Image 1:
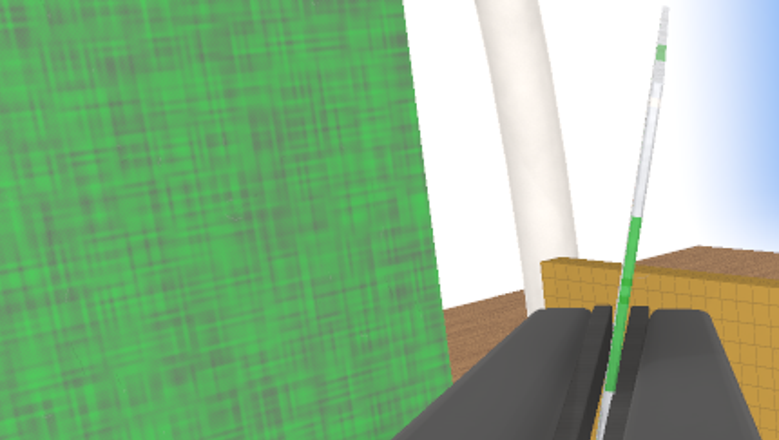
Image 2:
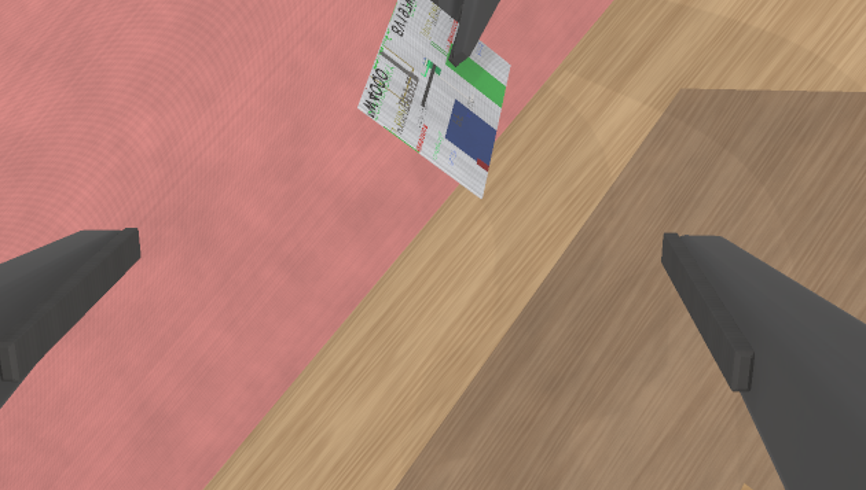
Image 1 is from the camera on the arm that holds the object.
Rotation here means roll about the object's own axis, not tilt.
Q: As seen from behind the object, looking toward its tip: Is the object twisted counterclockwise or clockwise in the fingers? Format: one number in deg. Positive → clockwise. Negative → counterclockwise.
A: 9
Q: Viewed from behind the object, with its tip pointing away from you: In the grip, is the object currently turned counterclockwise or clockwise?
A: Clockwise
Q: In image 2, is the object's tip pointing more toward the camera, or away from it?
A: Toward
